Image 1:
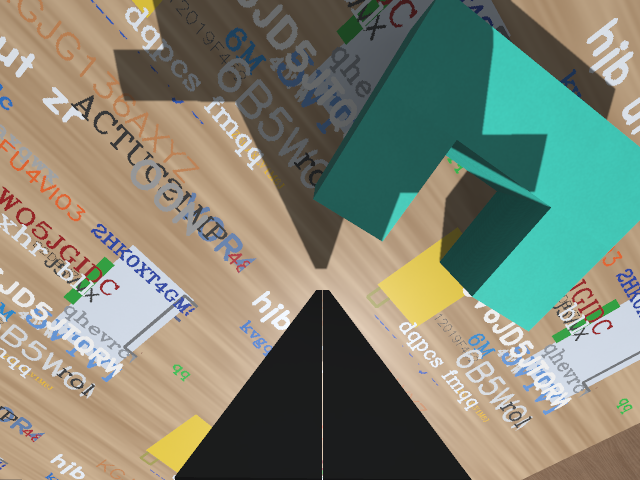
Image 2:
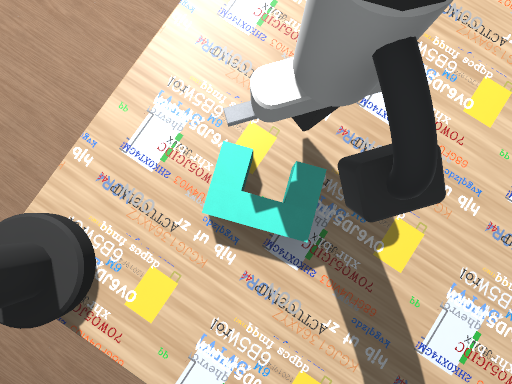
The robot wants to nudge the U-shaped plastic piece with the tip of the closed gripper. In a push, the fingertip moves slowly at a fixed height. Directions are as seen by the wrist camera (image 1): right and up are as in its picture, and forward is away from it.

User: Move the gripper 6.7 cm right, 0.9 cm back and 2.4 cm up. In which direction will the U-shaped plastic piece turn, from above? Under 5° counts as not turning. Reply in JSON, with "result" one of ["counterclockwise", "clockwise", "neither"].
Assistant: {"result": "counterclockwise"}
